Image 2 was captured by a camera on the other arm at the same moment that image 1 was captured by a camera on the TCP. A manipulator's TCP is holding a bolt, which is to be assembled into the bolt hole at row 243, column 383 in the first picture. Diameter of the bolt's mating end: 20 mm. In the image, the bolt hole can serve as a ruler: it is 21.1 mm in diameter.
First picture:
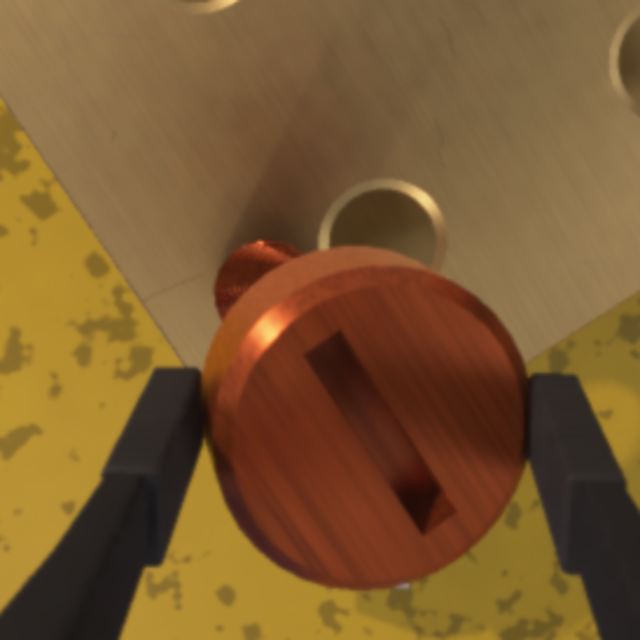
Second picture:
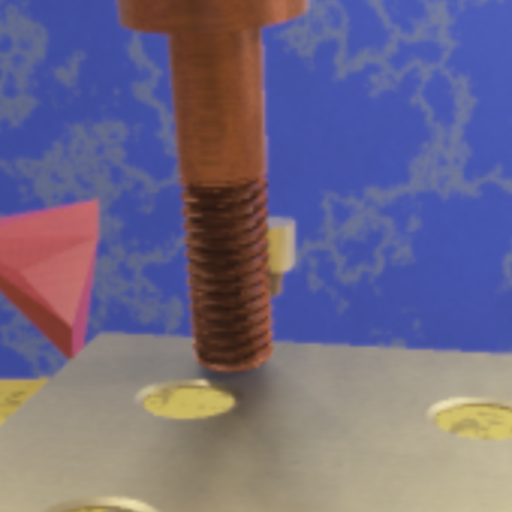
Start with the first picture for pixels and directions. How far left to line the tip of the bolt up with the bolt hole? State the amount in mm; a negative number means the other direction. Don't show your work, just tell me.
-23.0

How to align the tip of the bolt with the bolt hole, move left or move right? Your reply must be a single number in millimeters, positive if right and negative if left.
23.0

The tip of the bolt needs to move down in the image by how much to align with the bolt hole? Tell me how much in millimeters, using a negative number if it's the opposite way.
-8.1

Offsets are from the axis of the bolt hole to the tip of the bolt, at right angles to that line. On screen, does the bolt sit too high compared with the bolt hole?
No

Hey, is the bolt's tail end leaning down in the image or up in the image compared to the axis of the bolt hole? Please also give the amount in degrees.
up, 3°

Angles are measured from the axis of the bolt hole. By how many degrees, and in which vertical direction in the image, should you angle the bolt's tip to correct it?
3° up

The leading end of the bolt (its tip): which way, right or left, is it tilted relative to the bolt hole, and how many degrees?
Left, 7°

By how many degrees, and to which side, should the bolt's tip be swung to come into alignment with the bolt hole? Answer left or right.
7 degrees, right
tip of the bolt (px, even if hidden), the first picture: (264, 290)
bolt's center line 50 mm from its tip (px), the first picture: (314, 351)
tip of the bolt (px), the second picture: (233, 355)
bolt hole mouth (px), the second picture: (188, 398)
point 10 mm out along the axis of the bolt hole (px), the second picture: (187, 355)
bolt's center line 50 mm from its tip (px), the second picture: (220, 137)
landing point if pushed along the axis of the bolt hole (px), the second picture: (233, 365)
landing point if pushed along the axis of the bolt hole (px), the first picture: (264, 287)

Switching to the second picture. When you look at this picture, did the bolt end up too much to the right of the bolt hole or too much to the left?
right
